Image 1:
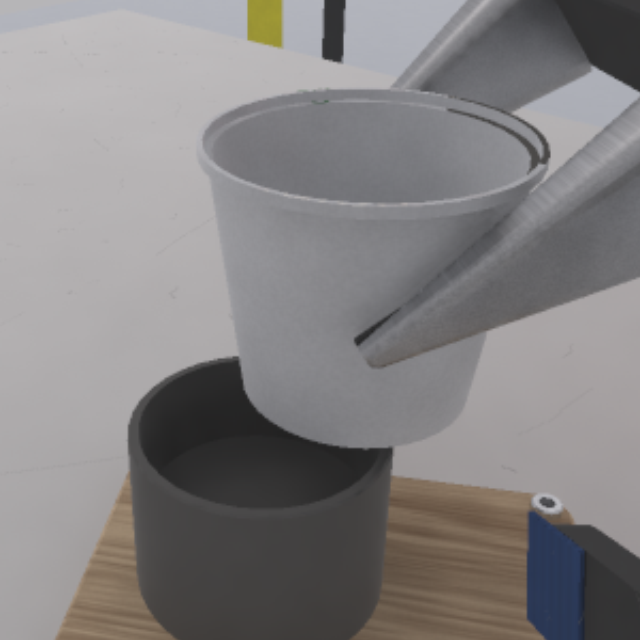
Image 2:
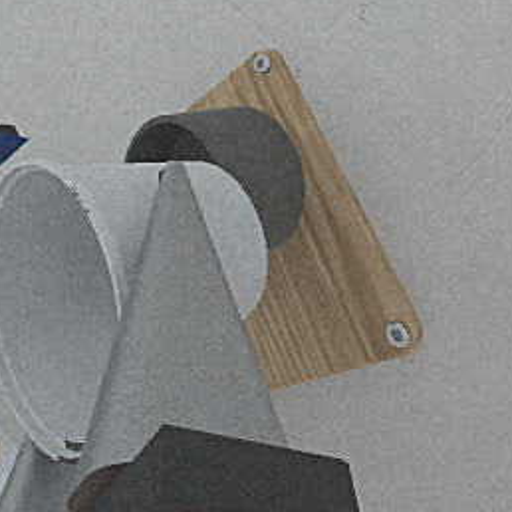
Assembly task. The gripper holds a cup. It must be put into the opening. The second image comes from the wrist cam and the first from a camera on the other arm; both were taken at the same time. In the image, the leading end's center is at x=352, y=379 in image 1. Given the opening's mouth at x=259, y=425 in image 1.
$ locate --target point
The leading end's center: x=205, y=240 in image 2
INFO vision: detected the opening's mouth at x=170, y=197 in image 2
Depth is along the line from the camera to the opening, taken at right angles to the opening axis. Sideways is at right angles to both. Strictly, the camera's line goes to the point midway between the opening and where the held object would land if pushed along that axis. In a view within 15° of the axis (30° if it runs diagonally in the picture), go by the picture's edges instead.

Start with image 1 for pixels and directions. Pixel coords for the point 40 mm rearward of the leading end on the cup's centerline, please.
x=365, y=174

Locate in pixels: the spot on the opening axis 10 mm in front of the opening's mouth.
x=259, y=378

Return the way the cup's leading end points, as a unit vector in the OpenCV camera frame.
[0.04, 0.89, 0.45]

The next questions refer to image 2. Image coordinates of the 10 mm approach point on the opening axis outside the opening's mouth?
x=143, y=205

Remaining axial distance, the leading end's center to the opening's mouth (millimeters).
4 mm

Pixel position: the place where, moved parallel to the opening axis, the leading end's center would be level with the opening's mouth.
x=216, y=236

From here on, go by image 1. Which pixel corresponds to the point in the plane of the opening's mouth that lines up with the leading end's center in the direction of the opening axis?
x=351, y=398

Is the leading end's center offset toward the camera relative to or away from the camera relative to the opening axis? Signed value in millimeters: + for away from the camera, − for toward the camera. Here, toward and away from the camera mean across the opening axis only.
+10

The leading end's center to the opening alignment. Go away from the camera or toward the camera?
Toward
